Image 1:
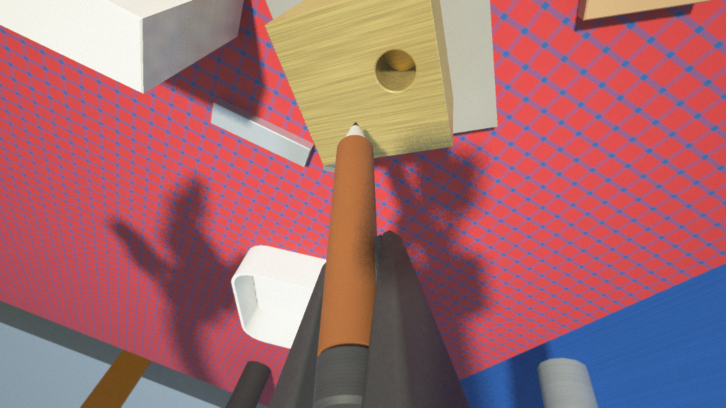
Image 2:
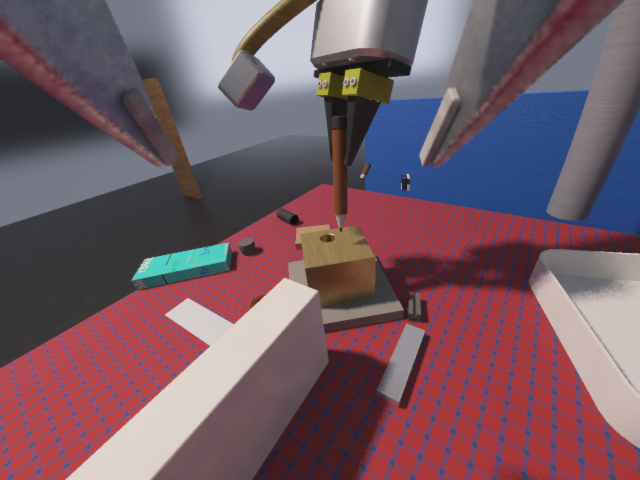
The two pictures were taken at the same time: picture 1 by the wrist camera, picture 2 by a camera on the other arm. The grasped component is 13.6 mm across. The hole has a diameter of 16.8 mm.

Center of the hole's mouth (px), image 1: (395, 71)
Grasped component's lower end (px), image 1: (355, 123)
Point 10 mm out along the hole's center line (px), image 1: (391, 81)
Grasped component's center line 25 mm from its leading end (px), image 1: (354, 158)
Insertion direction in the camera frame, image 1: [0.20, -0.64, 0.74]
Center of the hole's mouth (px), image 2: (327, 237)
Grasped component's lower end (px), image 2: (340, 231)
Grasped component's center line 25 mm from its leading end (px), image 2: (340, 208)
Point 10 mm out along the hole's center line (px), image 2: (327, 230)
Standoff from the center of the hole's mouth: 15.5 mm
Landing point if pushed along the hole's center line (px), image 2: (341, 244)
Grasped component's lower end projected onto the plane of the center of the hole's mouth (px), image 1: (363, 107)
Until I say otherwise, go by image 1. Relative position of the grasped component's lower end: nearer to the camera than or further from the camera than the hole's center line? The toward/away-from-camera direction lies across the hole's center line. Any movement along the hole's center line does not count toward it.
Further
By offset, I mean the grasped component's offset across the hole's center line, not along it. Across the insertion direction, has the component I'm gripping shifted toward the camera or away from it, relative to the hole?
It has shifted away from the camera.
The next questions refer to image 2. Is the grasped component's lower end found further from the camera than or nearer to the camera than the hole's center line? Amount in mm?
15.9 mm nearer
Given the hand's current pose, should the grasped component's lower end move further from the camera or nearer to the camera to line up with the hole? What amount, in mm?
15.9 mm further
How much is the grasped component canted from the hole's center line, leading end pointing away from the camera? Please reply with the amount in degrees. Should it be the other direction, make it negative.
-11.1
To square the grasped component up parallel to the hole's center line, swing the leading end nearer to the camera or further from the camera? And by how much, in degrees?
11.1 degrees further
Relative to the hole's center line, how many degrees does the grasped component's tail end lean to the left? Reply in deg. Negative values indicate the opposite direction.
-3.4
